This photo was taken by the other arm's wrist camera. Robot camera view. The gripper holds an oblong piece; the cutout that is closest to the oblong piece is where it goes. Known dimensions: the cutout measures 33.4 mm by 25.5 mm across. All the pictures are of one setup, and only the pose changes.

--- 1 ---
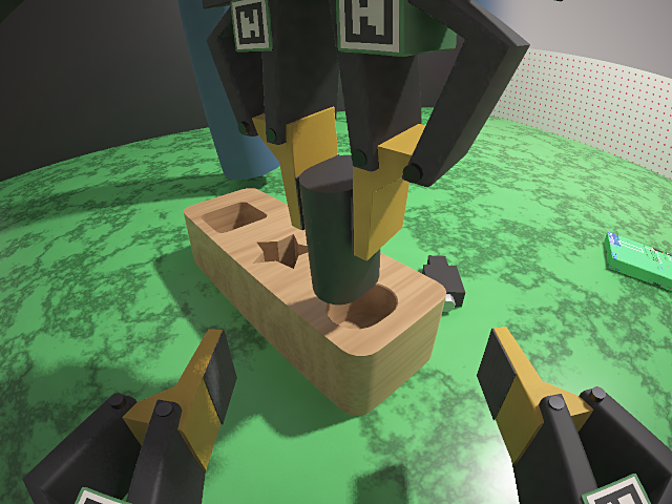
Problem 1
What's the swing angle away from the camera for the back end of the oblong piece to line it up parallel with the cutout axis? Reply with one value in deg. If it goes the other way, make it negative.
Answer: 8.3

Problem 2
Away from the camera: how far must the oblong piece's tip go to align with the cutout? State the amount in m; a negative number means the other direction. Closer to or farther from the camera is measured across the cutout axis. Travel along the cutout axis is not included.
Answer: 0.0038

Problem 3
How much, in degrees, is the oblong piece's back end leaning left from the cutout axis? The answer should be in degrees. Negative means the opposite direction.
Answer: 2.2

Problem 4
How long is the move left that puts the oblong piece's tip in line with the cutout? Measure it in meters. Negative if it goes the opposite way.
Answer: -0.0069

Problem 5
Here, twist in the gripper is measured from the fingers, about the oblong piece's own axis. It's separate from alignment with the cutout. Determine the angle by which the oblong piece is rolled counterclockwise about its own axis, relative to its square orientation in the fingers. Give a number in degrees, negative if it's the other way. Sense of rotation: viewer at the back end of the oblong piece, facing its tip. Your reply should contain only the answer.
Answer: -6.3
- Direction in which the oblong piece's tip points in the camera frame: [0.04, 0.78, 0.62]

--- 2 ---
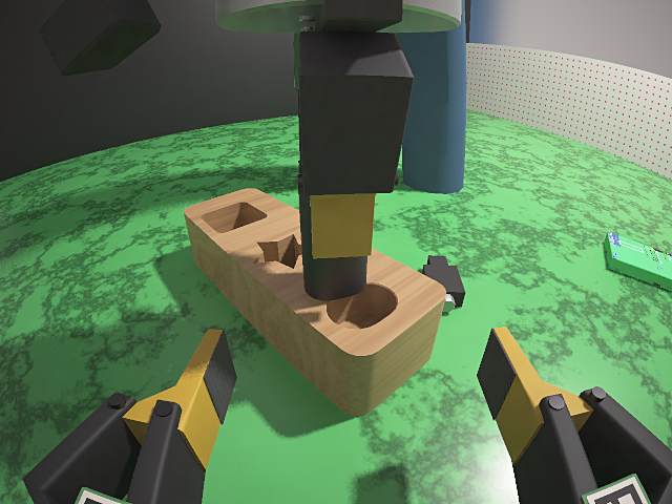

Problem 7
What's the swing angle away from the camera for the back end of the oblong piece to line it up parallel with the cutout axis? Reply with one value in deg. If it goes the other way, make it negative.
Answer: -0.2

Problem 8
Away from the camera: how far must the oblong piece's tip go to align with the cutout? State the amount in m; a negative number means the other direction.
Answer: -0.0119

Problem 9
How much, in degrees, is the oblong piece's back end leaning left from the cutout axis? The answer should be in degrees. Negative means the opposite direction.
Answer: 0.2

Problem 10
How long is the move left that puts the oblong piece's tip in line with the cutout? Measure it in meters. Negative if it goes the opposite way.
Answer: -0.0122

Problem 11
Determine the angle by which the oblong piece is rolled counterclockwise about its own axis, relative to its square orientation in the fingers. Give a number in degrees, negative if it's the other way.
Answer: 16.0
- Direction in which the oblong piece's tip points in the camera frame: [-0.01, 0.87, 0.50]
